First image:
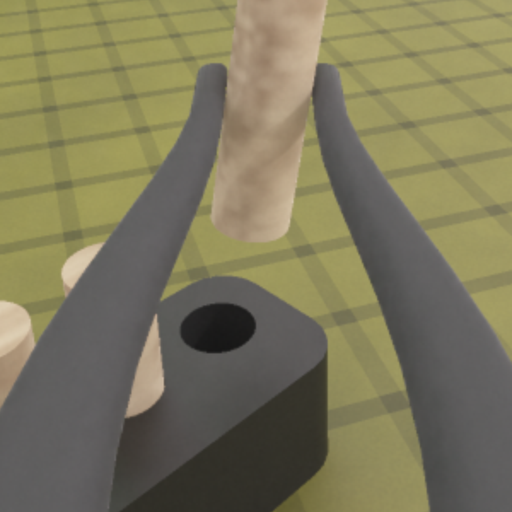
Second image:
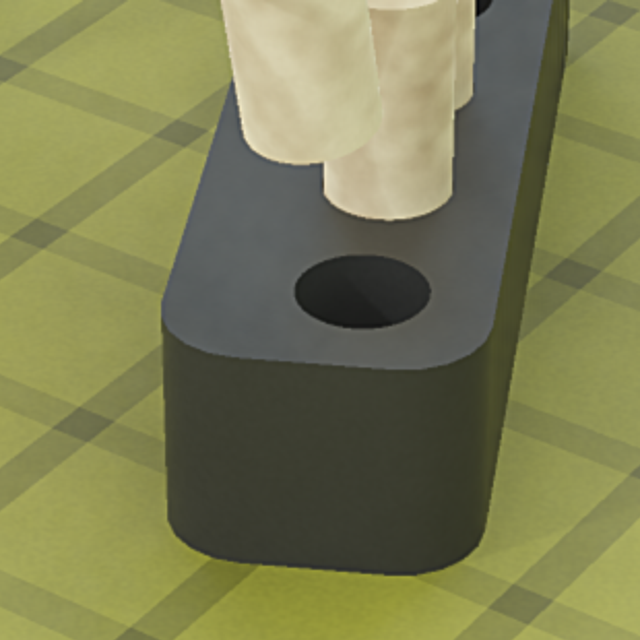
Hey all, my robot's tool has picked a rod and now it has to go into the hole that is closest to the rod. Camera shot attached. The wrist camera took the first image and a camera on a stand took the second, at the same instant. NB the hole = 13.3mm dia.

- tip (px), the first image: [250, 219]
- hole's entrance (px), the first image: [218, 327]
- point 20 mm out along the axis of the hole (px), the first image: [211, 230]
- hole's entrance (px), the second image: [362, 291]
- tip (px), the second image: [312, 120]
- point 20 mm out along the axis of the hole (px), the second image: [364, 110]
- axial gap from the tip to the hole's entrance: 22 mm
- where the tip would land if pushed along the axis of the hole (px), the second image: [312, 316]
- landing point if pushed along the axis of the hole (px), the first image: [255, 324]

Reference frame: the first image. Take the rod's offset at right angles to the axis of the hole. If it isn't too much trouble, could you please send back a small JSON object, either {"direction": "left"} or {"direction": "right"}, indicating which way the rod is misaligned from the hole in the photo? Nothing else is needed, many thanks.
{"direction": "right"}

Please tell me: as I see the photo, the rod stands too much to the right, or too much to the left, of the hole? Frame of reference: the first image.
Too much to the right

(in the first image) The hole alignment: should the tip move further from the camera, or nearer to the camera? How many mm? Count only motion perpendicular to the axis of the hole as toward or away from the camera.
0 mm

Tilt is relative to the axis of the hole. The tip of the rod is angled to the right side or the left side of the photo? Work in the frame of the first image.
It is angled to the left side.
